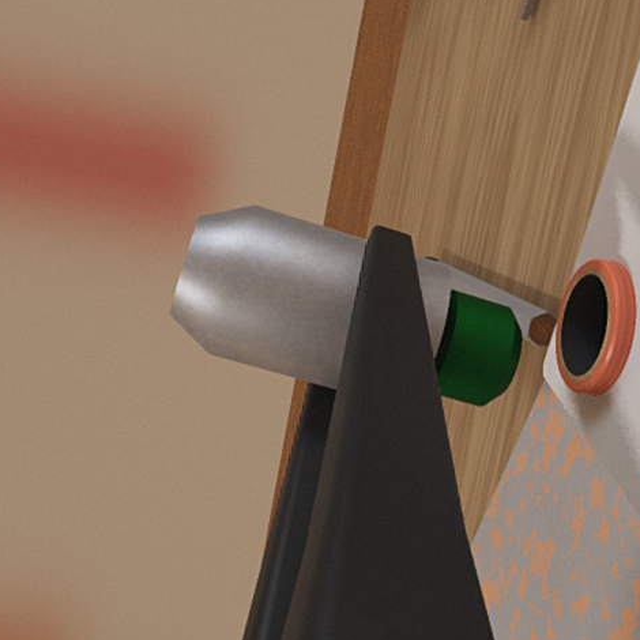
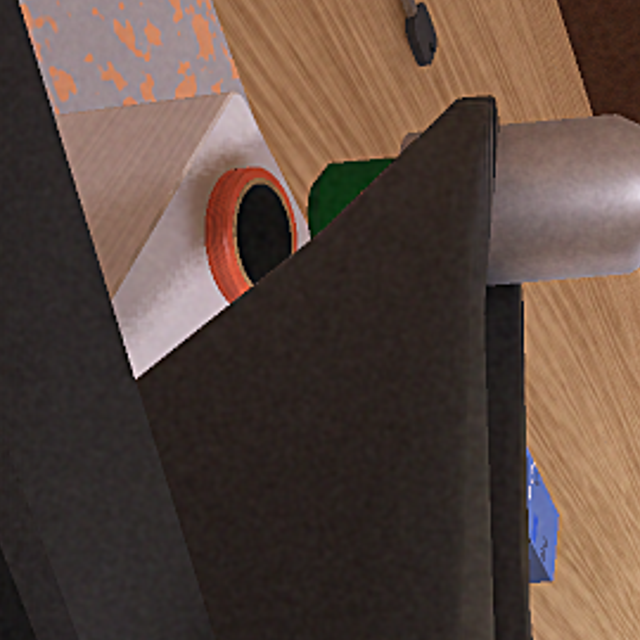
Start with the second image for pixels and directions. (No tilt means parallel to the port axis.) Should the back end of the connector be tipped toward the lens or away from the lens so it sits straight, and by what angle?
Toward the lens, 8°
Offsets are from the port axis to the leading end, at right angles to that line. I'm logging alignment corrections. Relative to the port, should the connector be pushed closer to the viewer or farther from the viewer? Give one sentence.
It should be pushed farther from the viewer.
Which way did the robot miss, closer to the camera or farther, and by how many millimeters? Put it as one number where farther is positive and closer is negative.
-7 mm
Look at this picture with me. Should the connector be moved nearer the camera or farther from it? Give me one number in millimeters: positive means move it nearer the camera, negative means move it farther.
-7 mm
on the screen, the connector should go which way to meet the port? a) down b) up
a
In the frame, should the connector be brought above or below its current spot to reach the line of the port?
Below
